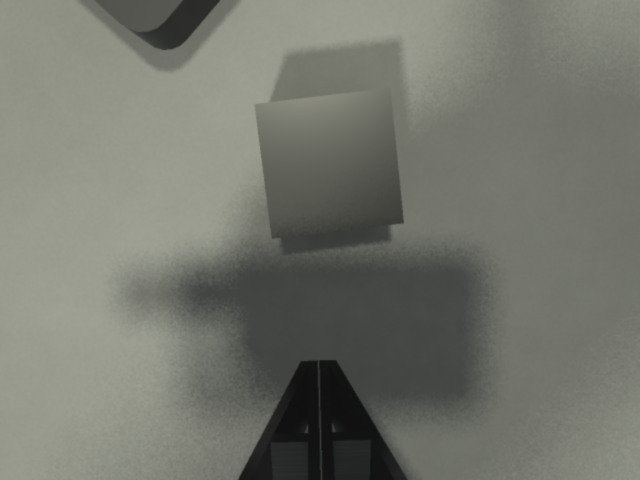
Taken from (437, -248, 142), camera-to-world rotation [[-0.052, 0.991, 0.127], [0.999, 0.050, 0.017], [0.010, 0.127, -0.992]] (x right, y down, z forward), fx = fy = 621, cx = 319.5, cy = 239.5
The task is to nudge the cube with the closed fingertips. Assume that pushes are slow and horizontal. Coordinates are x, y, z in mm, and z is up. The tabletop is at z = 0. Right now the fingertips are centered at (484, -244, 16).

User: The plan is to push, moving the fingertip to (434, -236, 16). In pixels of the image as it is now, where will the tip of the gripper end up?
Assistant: (372, 147)

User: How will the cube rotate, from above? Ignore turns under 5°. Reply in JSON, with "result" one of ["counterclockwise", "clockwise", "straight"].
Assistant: {"result": "counterclockwise"}
